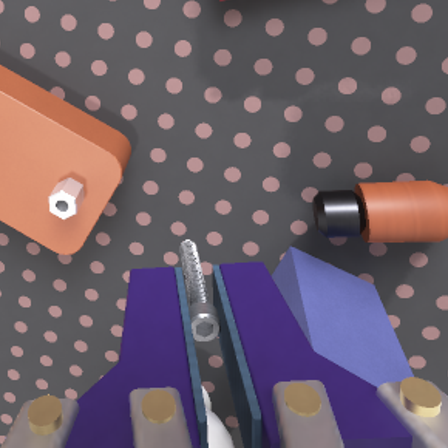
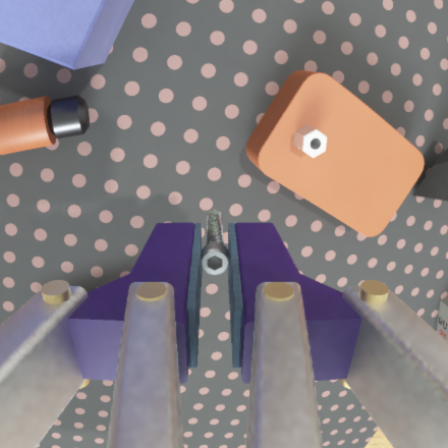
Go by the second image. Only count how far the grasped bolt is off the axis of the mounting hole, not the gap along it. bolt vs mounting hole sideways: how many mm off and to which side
42.8 mm, left
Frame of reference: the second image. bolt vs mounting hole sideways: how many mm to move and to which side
42.8 mm, right
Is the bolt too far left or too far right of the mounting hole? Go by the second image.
left
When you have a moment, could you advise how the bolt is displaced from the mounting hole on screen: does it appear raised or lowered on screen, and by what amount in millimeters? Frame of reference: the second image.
Lowered, 10.8 mm
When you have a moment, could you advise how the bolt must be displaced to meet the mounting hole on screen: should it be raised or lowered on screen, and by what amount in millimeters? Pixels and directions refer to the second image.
Raised, 10.8 mm
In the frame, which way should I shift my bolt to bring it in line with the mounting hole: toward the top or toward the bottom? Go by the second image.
top
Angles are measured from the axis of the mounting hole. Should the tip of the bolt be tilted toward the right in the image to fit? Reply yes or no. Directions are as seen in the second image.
no
